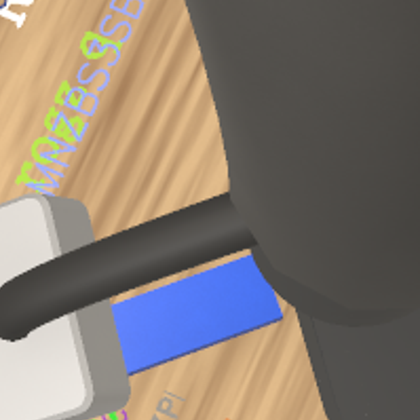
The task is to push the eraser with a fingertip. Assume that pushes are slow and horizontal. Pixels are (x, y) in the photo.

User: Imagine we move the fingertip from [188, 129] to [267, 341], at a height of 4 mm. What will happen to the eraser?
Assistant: It slides, and turns clockwise by about 55° (seen from above).
